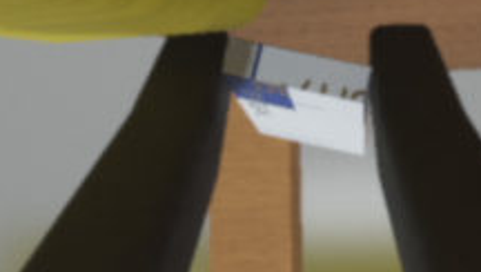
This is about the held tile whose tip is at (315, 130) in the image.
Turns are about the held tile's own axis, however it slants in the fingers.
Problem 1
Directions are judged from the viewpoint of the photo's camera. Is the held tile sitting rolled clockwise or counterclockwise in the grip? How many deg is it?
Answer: clockwise, 13°
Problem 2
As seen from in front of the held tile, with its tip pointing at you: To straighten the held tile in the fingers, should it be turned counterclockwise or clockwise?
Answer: clockwise
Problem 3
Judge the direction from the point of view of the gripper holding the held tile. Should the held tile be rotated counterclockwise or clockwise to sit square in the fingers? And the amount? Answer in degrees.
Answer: counterclockwise, 13°
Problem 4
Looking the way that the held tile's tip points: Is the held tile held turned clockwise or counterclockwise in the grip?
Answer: clockwise
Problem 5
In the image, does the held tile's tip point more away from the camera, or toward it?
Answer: away
